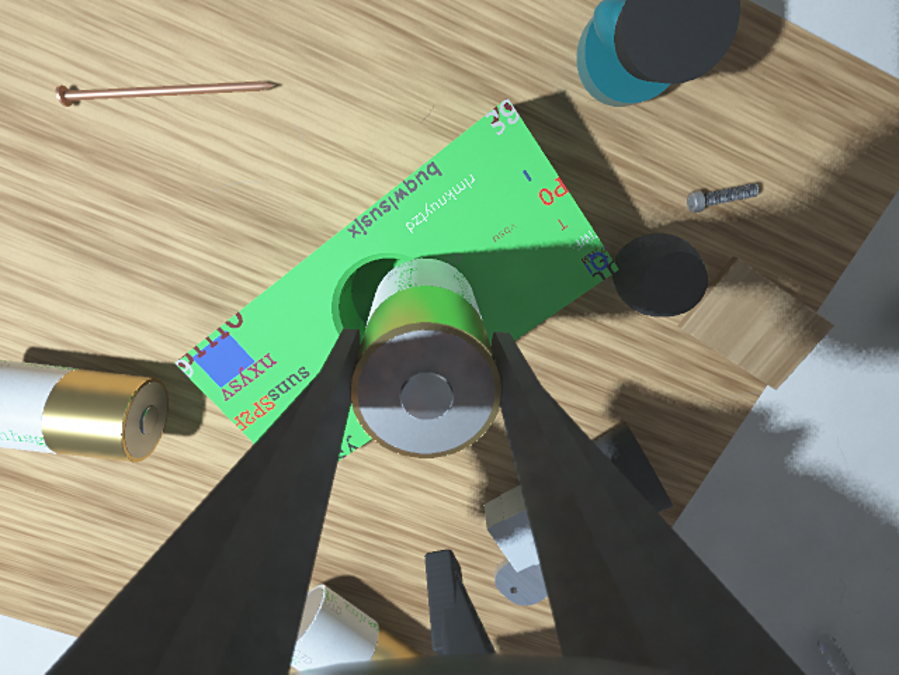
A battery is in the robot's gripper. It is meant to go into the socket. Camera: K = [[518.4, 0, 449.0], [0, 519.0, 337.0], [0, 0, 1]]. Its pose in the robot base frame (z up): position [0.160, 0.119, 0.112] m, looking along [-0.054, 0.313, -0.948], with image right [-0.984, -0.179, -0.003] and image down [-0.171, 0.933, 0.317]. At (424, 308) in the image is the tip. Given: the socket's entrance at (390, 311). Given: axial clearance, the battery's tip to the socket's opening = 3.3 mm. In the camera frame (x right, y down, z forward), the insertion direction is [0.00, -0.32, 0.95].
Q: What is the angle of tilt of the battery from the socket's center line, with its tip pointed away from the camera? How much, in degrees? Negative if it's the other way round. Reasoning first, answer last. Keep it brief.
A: Tip at (424, 308)
50 mm back along its center line: (426, 373)
If it were straight, that would be at (414, 364)
The difference has a component of 5.4 px farther from the camera
At about 3.96 px/mm, that's 5.4 / 3.96 = 1.4 mm
Its back end leans asin(1.4 / 50) = 2° that way, so its tip points closer to the camera
Answer: -2
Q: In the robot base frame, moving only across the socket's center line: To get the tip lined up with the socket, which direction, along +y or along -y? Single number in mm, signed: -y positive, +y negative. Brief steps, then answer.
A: Move right ≈ -10.4 mm, along [-0.99, 0.12, 0.00]
Move farther from the camera ≈ 5.6 mm, along [0.12, 0.99, 0.00]
y: -10.4 × 0.12 + 5.6 × 0.99 = 4.3 mm
Answer: -4.3
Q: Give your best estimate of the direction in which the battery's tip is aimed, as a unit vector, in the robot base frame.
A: [0.06, -0.03, -1.00]
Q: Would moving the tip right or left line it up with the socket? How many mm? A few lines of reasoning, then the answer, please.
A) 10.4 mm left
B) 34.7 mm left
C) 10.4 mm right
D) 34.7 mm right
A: Tip at (424, 308), socket at (390, 311)
Gap along the axis ≈ 3.3 mm
Pushed straight in, it lands at (425, 305)
Its miss has a component of 31.5 px right
Scale that way ≈ 3.02 px/mm
Offset = 31.5 / 3.02 = 10.4 mm
Answer: A
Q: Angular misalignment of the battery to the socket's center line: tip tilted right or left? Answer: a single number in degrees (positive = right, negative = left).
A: -4
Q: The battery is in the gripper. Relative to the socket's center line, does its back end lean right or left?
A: Right
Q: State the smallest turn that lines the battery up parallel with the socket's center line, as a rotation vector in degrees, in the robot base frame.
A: [2, 4, 0]
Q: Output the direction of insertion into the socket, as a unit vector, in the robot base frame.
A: [0.00, 0.00, -1.00]
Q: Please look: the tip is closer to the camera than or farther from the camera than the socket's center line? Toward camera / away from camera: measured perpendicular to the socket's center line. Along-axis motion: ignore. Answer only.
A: Closer
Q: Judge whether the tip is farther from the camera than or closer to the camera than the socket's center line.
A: Closer
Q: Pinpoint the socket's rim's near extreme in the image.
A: (405, 261)
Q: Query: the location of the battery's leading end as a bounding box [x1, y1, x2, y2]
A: [374, 258, 475, 354]
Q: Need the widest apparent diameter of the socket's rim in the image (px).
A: 107 px
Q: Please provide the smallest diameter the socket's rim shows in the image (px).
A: 101 px
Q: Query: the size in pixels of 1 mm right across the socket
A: 3.0
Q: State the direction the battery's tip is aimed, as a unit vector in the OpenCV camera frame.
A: [-0.05, -0.36, 0.93]
